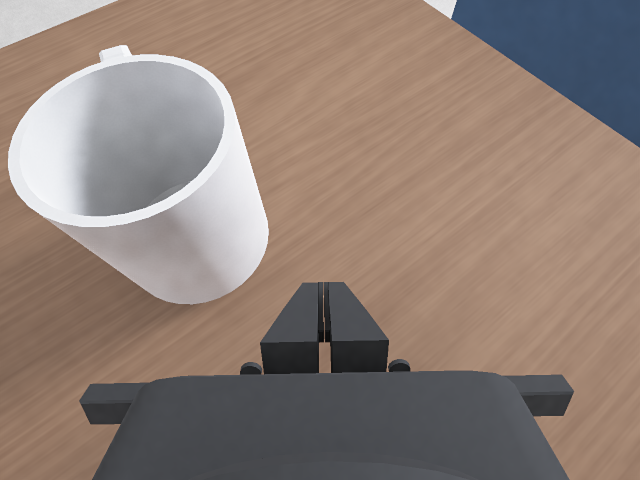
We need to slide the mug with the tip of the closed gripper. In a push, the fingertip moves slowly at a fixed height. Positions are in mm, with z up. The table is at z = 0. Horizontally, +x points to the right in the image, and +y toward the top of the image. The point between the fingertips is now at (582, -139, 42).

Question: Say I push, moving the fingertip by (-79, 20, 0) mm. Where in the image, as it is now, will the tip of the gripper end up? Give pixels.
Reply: (123, 239)

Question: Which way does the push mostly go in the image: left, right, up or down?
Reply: left

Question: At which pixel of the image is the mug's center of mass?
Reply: (171, 191)

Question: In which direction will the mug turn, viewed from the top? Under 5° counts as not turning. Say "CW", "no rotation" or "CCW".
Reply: CW
